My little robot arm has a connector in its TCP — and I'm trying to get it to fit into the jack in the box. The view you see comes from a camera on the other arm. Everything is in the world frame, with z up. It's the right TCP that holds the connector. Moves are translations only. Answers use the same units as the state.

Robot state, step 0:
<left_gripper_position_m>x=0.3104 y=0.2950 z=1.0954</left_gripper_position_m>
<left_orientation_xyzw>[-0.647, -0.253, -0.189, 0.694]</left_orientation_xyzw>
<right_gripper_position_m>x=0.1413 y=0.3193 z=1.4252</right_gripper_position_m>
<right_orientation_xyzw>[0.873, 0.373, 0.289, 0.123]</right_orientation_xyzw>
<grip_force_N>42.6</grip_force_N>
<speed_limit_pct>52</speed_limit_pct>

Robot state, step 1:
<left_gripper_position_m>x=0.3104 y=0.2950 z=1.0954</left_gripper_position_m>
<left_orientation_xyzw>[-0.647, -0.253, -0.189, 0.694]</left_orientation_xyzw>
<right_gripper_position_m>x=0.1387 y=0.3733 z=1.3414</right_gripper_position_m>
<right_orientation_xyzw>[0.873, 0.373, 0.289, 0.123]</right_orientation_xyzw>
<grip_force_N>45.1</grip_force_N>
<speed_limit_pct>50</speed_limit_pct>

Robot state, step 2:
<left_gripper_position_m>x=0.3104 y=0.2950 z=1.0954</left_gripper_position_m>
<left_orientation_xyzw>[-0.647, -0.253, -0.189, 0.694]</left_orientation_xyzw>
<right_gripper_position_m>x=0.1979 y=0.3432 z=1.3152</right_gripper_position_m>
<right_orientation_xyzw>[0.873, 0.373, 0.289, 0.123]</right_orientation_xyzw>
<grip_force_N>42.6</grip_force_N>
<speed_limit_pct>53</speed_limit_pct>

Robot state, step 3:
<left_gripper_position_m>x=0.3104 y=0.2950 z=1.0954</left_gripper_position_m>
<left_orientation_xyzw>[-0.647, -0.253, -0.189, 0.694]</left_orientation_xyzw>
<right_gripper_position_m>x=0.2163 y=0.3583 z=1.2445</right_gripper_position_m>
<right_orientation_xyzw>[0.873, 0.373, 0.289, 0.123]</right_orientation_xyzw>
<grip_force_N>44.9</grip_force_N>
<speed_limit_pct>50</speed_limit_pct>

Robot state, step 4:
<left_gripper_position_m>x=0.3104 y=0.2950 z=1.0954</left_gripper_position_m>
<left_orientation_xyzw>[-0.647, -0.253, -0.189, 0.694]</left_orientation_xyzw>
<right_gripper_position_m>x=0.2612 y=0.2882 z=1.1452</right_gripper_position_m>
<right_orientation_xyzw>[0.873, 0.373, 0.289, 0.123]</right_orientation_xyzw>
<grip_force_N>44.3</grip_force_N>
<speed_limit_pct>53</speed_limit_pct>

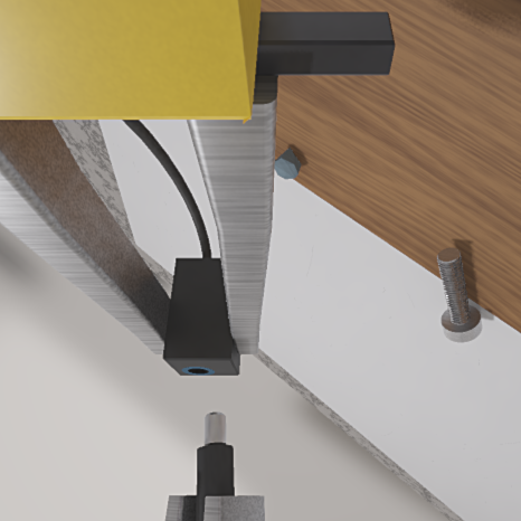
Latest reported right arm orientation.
[0.873, 0.373, 0.289, 0.123]
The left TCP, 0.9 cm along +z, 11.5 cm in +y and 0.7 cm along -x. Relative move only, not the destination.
x=-0.0070 y=0.1150 z=0.0090
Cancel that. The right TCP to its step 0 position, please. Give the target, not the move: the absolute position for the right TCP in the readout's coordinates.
x=0.1413 y=0.3193 z=1.4252
